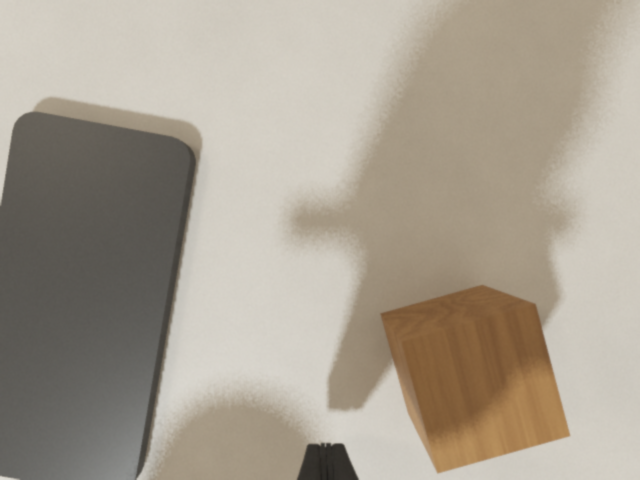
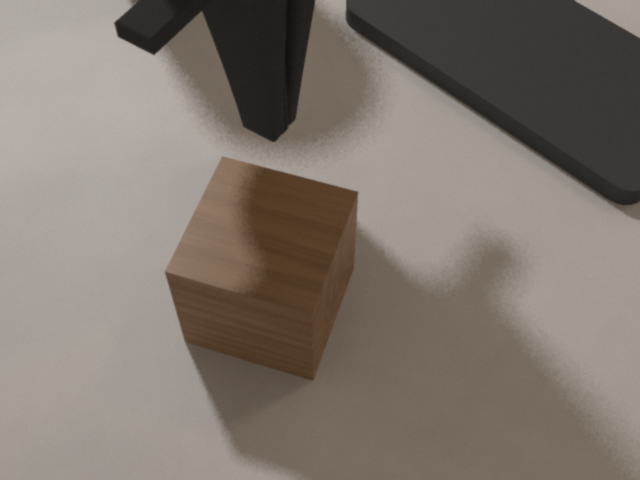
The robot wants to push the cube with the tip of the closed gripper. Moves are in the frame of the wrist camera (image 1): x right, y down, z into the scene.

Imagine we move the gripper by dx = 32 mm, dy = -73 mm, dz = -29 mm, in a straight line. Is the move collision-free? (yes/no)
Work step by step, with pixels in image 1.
Path of the gripper's tip: (325, 460) to (427, 276)
Height above the table: 21 mm to 48 mm
After 46 mm, a finger hits the cube at (406, 357).
Answer: no
